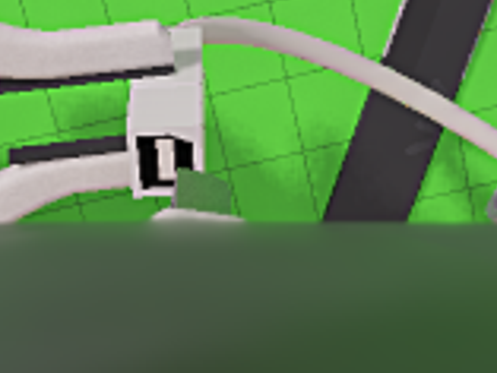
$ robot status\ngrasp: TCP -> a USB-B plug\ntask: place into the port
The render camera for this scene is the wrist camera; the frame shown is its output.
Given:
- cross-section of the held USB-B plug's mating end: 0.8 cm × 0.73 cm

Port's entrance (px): (165, 161)
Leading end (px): (199, 196)
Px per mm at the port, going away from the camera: 6.2
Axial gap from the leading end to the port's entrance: 10.2 mm
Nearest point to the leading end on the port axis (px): (163, 198)
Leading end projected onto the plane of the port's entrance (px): (199, 159)
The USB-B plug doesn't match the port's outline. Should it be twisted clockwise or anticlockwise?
anticlockwise
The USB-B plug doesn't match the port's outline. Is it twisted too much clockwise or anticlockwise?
clockwise
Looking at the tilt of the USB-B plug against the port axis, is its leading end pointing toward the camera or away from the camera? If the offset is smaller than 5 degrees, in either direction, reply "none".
none
